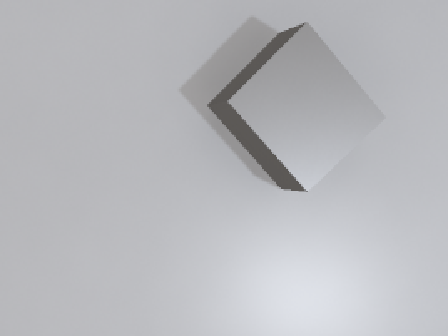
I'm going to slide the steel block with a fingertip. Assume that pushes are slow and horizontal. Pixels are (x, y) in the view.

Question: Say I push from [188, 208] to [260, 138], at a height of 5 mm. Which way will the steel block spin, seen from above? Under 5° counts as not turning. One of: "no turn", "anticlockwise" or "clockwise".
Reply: no turn
